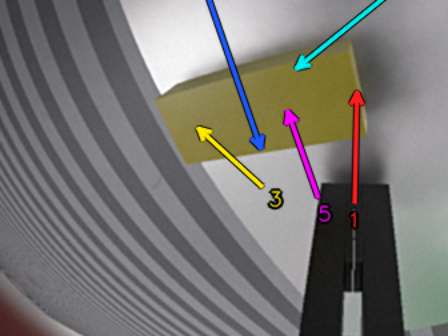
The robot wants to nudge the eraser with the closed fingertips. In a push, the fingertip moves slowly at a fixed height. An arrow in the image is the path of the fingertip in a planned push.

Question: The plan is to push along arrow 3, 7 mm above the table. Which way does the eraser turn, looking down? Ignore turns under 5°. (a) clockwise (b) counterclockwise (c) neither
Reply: a
